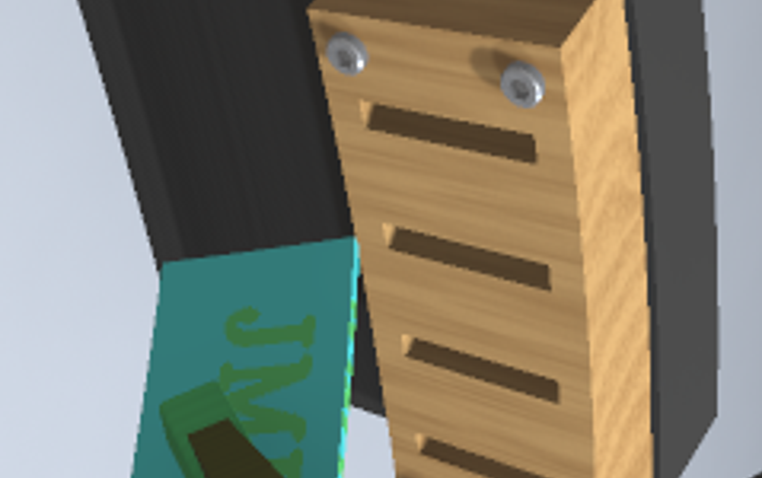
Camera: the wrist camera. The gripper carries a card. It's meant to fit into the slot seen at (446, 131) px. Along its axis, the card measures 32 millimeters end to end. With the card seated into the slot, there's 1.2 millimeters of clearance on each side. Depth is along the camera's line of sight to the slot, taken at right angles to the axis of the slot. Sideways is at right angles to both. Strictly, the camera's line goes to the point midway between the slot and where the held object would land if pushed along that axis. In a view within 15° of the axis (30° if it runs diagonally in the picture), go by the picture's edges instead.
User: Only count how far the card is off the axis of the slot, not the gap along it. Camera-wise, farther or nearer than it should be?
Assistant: Farther

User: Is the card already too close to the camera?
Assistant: No

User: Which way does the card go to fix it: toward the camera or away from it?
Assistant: Toward the camera, 3.2 mm.

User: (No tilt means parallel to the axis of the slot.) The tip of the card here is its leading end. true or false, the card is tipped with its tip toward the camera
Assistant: false

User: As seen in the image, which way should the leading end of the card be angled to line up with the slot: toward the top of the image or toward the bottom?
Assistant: bottom

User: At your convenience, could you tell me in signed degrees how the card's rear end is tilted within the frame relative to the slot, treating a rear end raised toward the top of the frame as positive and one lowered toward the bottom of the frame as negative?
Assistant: -34°

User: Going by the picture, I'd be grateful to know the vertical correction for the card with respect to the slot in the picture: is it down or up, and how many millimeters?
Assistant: Down, 7.2 mm

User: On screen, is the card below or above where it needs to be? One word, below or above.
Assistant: above
